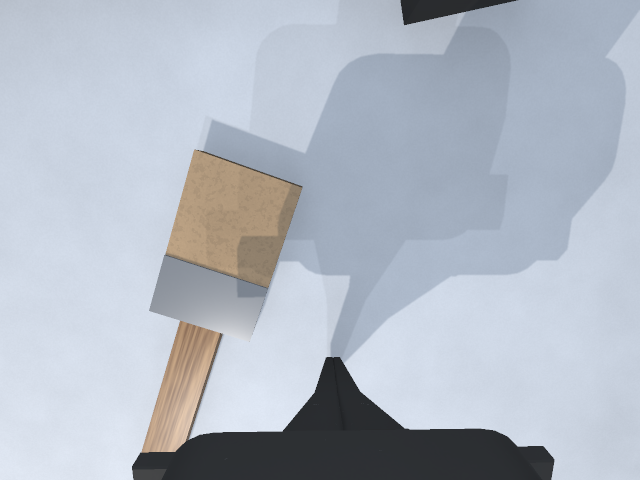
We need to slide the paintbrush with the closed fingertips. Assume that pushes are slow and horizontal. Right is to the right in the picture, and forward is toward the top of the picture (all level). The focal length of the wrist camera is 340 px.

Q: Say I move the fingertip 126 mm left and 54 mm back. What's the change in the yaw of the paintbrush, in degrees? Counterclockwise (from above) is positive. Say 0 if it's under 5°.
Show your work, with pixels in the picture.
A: The push goes from (332, 366) to (79, 468).
In the picture, it goes mostly left.
The center of mass is at (208, 306).
The push's line passes below the center of mass.
Pushing left, below the center of mass, turns it clockwise.
Answer: -18

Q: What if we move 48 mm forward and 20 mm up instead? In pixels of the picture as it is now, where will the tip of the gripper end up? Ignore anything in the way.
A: (336, 284)
